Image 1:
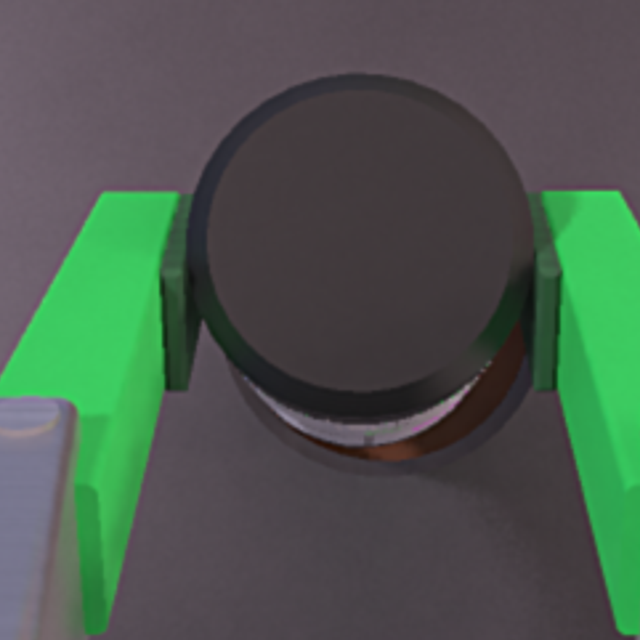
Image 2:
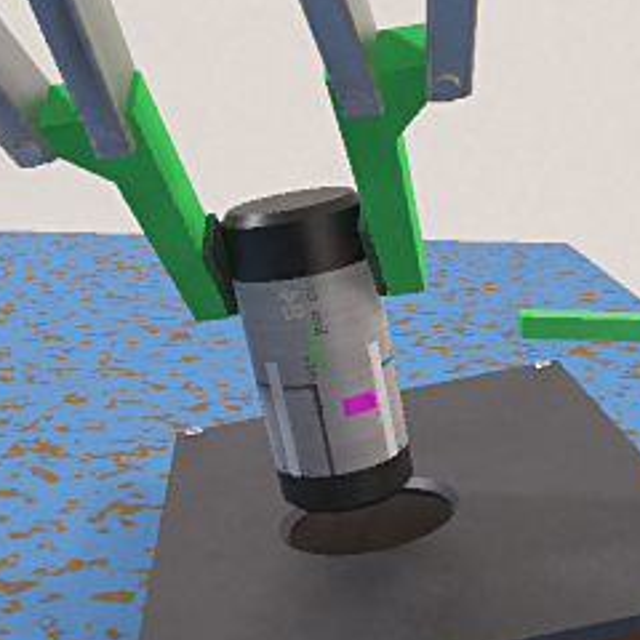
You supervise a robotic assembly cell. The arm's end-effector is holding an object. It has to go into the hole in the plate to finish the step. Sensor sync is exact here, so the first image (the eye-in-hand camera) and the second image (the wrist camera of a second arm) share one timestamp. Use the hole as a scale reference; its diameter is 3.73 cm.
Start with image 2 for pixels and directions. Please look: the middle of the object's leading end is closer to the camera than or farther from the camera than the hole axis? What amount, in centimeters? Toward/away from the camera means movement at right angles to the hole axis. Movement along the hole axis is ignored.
Closer, 0.2 cm
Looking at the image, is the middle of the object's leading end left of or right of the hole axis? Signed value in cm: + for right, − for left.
-0.3
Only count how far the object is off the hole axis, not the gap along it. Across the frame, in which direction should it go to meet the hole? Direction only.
right
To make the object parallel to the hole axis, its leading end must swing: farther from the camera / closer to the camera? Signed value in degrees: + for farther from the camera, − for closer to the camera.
0
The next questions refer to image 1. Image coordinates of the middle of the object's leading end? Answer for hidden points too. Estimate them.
[362, 325]
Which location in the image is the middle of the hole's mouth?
[383, 309]
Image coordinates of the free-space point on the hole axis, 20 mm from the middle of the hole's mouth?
[385, 288]
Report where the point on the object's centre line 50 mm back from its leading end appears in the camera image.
[360, 261]
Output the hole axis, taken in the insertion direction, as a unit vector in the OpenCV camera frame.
[0.01, 0.21, 0.98]
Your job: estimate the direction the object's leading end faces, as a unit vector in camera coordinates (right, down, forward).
[0.02, 0.21, 0.98]
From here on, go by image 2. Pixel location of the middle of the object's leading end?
[349, 489]
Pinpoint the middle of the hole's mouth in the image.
[369, 513]
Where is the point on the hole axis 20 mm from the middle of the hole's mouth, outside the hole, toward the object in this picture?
[353, 430]
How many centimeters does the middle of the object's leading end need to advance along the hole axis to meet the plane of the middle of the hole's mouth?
0.8 cm
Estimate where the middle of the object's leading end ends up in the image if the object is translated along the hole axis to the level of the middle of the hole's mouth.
[355, 520]
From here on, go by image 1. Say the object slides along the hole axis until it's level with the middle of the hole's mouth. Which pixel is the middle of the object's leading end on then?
[362, 332]
